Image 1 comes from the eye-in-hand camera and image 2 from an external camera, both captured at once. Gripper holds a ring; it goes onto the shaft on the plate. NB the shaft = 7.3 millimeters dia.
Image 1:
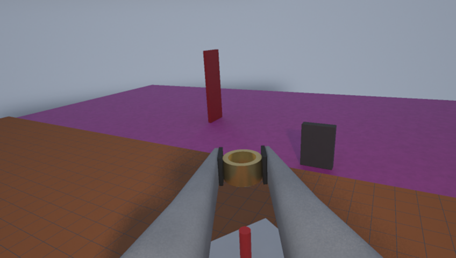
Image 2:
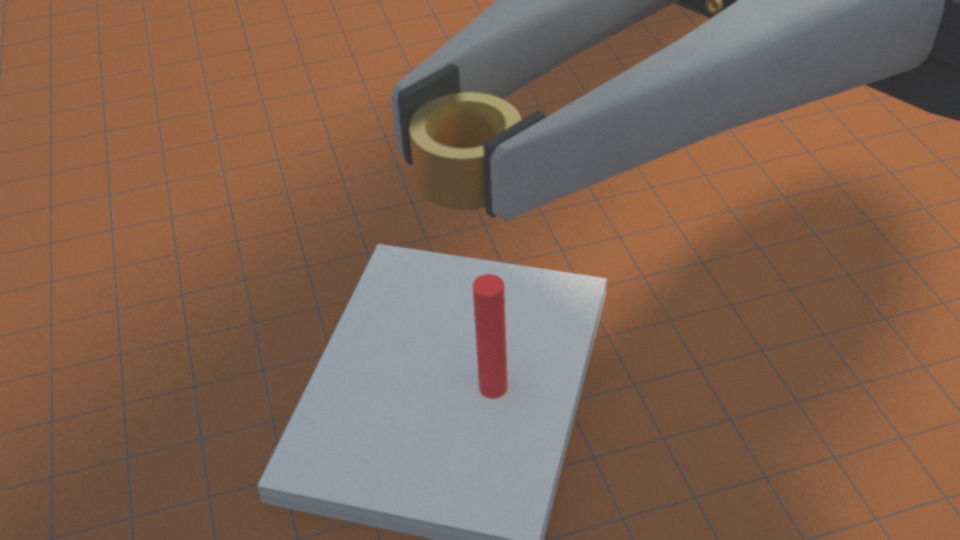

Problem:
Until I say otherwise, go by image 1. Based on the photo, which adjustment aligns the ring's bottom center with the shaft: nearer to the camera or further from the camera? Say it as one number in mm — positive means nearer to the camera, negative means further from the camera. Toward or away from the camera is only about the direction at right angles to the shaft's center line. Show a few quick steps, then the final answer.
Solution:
Image 1: bottom at [242, 177], shaft at [244, 230]
Image 2: bottom at [468, 176], shaft at [488, 284]
Let g be the gap along the axis, d the offset away from image 1's camera, and s the offset to the right in image 1
s ≈ 0.0 mm
In image 1 it looks 28.7 mm out along the axis: 0.78 g + 0.63 d = 28.7
In image 2 it looks 22.3 mm out along the axis: 0.72 g - 0.47 d + 0.52 s = 22.3
Solving: g = 33.6 mm, d = 4.0 mm
=> 4.0
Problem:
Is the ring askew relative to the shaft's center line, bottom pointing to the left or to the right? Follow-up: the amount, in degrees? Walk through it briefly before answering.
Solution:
Bottom at [242, 177]
10 mm back along its center line: [242, 161]
If it were straight, that would be at [242, 161]
The difference has a component of 0.1 px to the left
At about 1.77 px/mm, that's 0.1 / 1.77 = 0.1 mm
Its back end leans asin(0.1 / 10) = 1° that way, so its bottom points to the right
=> right, 1°
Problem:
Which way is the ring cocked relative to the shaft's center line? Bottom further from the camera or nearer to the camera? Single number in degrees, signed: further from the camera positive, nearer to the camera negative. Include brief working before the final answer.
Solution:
If it were straight, the ring would be seen about 61° from end-on
It's seen about 61° from end-on
Its back end leans 61 - 61 = 0°
=> 0
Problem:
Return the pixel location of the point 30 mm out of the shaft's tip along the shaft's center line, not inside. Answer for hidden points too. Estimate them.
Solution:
[243, 186]
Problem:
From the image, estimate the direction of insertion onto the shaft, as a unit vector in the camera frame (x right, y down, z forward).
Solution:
[0.05, 0.95, 0.32]
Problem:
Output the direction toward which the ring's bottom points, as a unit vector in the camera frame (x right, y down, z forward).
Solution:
[0.05, 0.94, 0.32]
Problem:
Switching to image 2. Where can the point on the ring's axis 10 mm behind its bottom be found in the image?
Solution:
[466, 136]
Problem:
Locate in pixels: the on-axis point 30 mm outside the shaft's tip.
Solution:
[483, 181]
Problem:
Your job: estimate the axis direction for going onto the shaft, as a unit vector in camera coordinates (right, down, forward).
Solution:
[0.04, 0.73, 0.68]
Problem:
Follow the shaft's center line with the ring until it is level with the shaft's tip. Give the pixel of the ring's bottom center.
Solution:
[475, 293]
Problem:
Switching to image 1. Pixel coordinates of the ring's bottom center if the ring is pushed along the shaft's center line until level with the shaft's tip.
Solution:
[244, 225]
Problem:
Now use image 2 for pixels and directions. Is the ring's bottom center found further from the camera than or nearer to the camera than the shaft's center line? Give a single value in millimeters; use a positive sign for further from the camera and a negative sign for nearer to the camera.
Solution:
-2.7
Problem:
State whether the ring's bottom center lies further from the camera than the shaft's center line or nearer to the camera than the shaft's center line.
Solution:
nearer
